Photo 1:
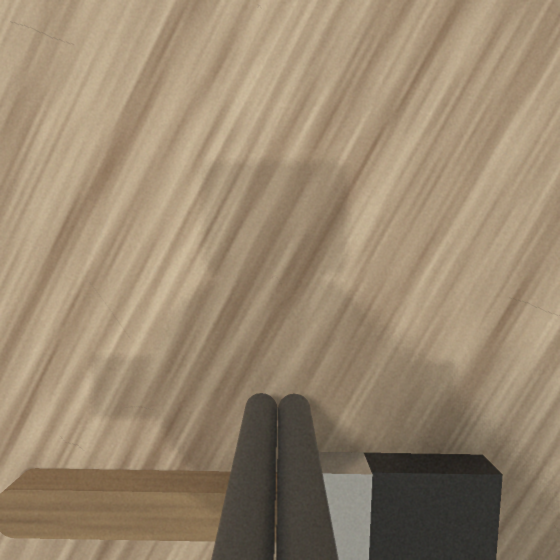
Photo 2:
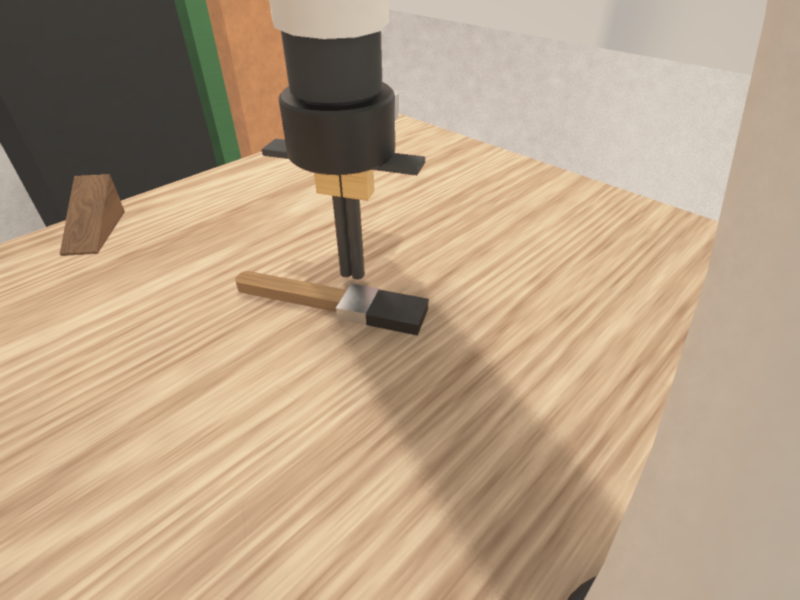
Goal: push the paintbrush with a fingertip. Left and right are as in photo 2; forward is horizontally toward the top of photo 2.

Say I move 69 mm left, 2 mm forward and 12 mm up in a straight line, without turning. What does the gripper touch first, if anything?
Nothing
